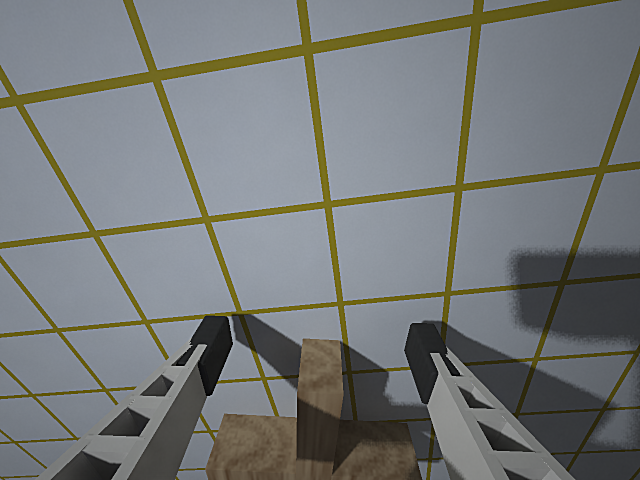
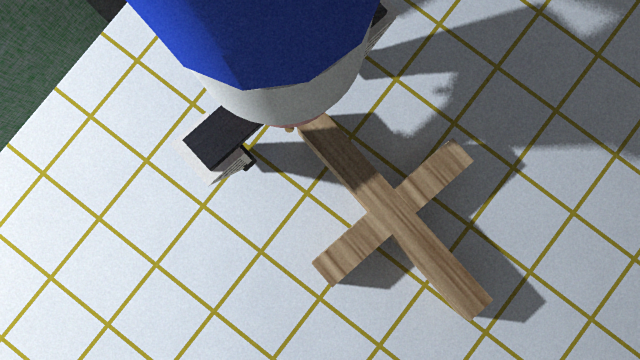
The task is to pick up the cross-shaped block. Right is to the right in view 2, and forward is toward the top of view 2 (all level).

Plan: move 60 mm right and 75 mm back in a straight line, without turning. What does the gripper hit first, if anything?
The cross-shaped block
